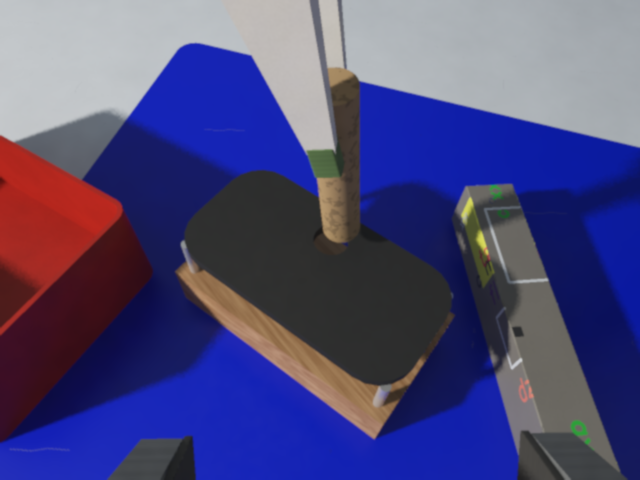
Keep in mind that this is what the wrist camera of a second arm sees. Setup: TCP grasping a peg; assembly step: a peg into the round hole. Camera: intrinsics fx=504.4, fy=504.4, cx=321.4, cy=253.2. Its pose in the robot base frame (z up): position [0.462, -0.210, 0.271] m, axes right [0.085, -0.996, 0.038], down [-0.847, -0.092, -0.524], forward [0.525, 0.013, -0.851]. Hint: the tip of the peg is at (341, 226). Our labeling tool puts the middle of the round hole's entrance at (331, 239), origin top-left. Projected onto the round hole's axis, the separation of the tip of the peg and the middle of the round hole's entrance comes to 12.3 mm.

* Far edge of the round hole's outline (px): (333, 225)
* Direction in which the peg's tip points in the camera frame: [0.07, 0.48, 0.88]
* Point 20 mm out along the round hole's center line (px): (333, 216)
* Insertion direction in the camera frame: [-0.04, 0.52, 0.85]
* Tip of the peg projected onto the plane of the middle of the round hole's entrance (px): (339, 240)
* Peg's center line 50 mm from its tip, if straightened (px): (350, 153)

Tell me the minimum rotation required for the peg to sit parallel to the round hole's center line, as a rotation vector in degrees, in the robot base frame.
[6, 4, 0]

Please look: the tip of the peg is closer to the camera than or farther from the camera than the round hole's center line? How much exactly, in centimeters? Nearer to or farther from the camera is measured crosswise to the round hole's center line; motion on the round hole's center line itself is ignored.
0.0 cm

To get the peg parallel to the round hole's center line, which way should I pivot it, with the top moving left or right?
Right

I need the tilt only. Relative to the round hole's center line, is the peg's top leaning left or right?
Left

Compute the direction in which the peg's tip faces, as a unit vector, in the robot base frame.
[0.06, -0.10, -0.99]

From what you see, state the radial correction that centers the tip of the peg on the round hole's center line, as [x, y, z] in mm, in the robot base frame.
[0.2, 4.2, 0.0]

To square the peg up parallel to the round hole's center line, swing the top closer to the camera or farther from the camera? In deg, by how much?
Farther, 3.7°

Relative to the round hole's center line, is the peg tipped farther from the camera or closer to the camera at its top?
Closer

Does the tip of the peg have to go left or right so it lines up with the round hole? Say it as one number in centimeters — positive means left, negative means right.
0.4

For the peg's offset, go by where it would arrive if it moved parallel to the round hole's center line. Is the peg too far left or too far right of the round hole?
right

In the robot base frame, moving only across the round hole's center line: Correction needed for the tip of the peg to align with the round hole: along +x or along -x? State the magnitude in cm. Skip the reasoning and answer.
0.0 cm

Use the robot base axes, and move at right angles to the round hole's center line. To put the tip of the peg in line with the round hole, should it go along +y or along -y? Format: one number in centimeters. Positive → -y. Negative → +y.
-0.4
